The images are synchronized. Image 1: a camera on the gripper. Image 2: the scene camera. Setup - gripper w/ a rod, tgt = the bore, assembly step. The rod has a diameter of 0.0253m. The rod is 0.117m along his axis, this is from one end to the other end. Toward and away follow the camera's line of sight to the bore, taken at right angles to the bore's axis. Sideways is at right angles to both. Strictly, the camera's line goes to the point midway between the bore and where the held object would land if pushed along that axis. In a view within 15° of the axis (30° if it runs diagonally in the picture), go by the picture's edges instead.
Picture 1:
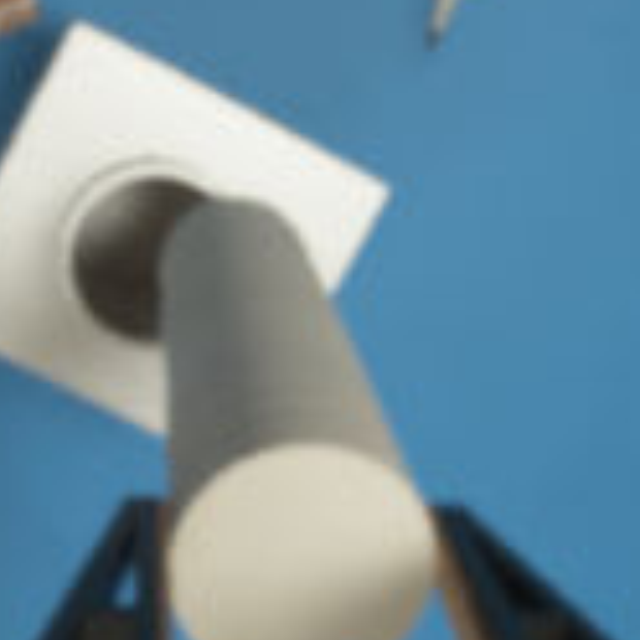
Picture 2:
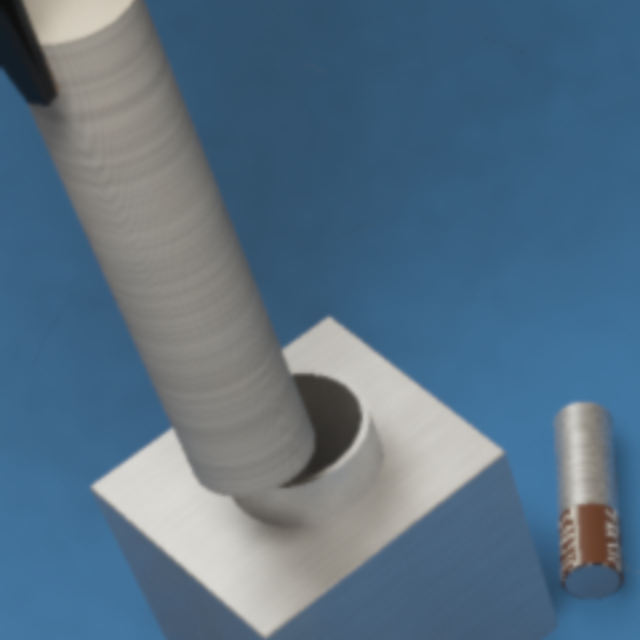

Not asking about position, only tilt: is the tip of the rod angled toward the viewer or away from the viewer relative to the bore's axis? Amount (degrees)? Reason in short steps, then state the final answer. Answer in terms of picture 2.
If it were straight, the rod would be seen about 42° from end-on
It's seen about 47° from end-on
Its back end leans 47 - 42 = 5° away from the viewer, so its tip points toward the viewer
Answer: Toward, 5 deg
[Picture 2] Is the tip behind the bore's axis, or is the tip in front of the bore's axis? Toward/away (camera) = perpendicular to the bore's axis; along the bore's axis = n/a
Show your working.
Tip at [253, 451], bore at [290, 427]
Gap along the axis ≈ 7.6 mm
Pushed straight in, it lands at [263, 474]
Its miss has a component of 34.4 px toward the viewer
Scale that way ≈ 3.54 px/mm
Offset = 34.4 / 3.54 = 9.7 mm
Answer: In front
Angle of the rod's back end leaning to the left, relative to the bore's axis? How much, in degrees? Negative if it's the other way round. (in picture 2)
0
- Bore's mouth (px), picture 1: [155, 259]
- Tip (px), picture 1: [235, 268]
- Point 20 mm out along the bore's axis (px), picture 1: [163, 282]
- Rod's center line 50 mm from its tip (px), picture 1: [256, 358]
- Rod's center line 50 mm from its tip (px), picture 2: [179, 275]
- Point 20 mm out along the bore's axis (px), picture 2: [266, 365]
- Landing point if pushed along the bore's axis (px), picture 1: [230, 260]
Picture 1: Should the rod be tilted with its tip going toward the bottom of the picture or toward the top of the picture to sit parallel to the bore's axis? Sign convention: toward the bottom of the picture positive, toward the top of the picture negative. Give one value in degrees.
3
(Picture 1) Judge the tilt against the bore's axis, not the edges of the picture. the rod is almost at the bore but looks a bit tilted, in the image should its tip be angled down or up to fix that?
its tip should be angled down.
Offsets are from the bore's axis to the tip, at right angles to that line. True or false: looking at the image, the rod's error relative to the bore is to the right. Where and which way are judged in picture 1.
True
